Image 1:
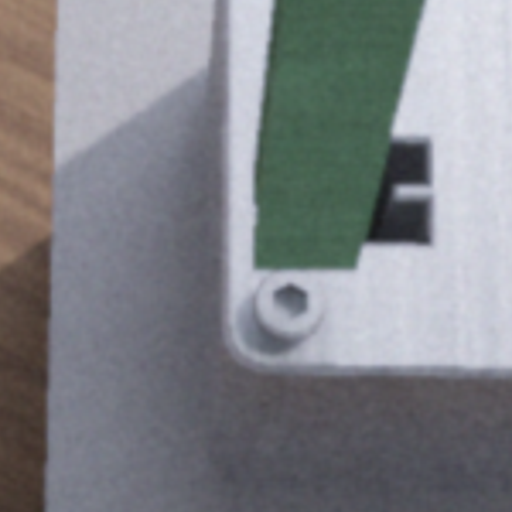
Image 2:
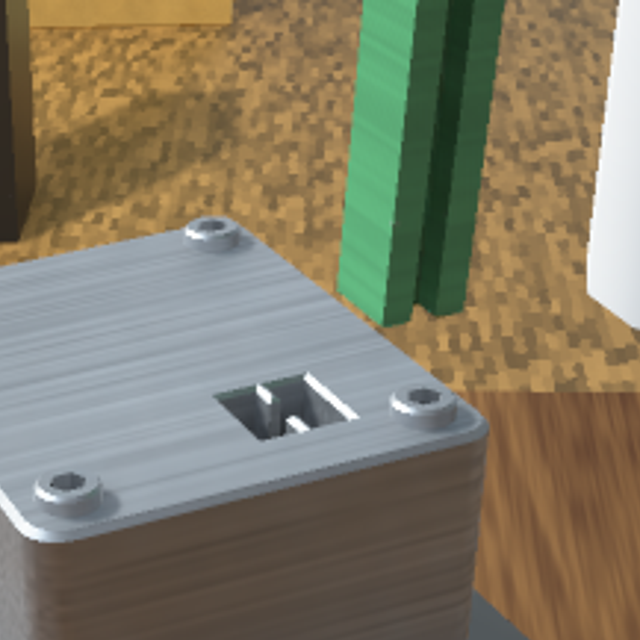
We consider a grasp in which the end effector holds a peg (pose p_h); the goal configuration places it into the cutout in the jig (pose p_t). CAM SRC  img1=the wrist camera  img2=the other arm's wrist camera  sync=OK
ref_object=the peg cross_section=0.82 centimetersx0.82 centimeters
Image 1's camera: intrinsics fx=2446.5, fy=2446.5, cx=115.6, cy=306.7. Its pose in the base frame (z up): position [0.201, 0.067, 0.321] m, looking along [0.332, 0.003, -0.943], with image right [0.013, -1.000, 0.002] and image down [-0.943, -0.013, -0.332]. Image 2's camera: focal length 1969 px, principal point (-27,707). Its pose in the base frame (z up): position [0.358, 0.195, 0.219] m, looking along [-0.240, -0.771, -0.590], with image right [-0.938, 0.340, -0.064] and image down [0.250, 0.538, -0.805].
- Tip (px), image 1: (303,223)
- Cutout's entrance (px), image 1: (373,190)
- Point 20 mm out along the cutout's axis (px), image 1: (399,92)
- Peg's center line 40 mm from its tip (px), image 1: (341,15)
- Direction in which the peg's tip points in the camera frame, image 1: [0.01, 0.30, 0.95]
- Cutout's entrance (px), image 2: (284,406)
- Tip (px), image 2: (399,304)
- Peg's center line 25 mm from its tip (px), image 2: (430,22)
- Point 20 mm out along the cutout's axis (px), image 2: (290,204)
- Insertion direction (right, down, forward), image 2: [0.06, 0.80, 0.59]
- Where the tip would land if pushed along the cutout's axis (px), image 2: (391,419)
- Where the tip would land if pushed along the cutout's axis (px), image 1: (293,273)

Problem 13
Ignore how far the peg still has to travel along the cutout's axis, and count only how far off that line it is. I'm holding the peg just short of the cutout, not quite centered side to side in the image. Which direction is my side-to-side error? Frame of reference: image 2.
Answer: Rightward.

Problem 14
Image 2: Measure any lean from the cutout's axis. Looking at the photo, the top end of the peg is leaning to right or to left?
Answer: right

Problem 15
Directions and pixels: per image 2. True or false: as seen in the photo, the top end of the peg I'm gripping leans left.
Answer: False

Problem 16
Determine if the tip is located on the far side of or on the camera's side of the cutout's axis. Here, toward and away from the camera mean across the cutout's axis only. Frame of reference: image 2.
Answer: Camera's side

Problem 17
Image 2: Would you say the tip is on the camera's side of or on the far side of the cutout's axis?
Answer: Camera's side

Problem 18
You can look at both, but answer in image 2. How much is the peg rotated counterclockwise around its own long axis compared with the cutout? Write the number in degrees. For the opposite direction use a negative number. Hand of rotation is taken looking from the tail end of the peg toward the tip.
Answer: 0
